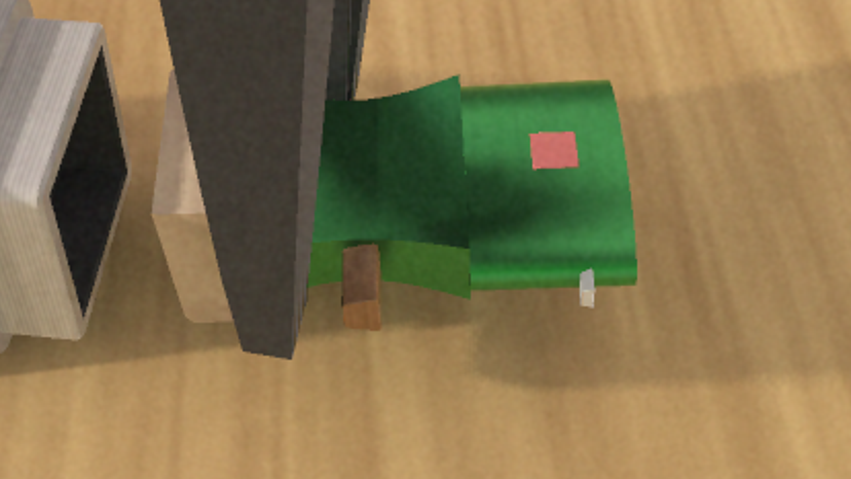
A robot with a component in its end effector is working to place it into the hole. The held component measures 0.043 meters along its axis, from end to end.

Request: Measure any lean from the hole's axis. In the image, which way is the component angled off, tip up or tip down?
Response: Tip down
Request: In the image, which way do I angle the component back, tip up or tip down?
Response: Tip up
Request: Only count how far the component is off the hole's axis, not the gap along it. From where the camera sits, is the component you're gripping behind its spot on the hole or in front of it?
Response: Behind
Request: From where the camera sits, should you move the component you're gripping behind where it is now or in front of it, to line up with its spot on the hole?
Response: In front
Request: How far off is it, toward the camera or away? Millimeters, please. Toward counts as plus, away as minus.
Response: -3.0 mm
